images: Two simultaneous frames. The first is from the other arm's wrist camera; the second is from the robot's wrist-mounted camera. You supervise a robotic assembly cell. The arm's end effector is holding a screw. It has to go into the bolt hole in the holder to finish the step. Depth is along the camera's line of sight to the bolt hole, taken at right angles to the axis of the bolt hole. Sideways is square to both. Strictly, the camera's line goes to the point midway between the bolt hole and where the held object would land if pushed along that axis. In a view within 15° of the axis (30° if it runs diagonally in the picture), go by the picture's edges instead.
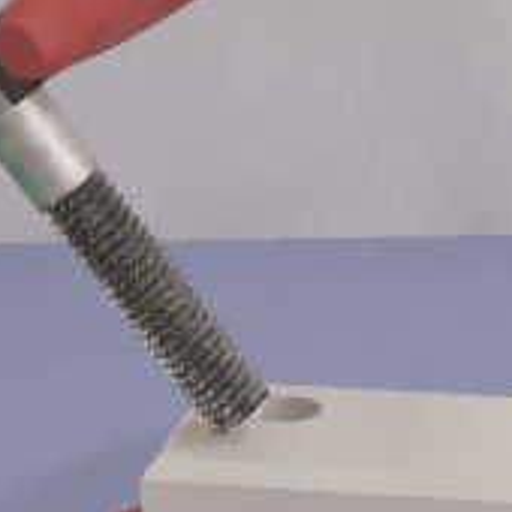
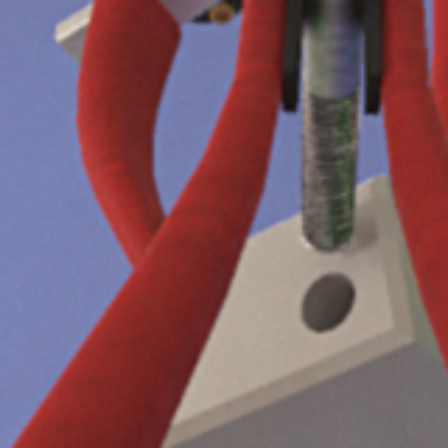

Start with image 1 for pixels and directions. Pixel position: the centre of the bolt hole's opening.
(281, 408)

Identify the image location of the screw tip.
(243, 414)

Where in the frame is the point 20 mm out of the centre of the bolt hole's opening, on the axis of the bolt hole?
(280, 168)

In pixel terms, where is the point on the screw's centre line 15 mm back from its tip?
(127, 262)

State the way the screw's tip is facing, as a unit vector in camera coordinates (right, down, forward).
[0.55, 0.74, 0.39]

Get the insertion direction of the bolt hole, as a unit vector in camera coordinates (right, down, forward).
[-0.02, 0.92, 0.40]

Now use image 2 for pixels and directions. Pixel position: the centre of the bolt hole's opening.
(327, 302)

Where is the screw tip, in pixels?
(327, 235)

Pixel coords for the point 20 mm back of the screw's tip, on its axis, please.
(331, 94)

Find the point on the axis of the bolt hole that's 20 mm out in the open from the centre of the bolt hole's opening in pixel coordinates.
(220, 214)

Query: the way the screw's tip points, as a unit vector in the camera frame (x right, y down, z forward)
[-0.03, 0.83, 0.56]

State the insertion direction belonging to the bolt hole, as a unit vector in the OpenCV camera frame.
[0.52, 0.59, 0.62]

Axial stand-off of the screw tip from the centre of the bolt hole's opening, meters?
0.0017 m

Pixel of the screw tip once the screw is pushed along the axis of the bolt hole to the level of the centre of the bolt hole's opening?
(335, 242)

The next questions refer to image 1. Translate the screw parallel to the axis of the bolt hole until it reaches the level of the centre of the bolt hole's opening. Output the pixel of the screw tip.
(243, 434)

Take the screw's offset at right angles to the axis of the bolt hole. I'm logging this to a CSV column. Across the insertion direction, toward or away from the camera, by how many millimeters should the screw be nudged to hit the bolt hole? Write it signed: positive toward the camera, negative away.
-6.4

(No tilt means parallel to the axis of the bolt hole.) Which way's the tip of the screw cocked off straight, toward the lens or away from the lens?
Away

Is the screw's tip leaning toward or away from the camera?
It's leaning away from the camera.
